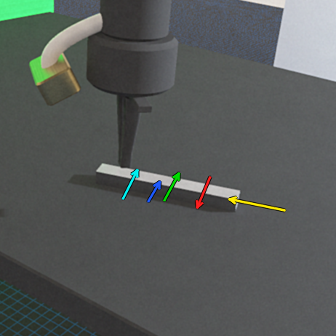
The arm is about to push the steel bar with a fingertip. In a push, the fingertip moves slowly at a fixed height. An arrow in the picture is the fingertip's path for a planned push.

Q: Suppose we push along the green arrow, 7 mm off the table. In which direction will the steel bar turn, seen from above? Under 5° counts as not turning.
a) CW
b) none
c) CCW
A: c
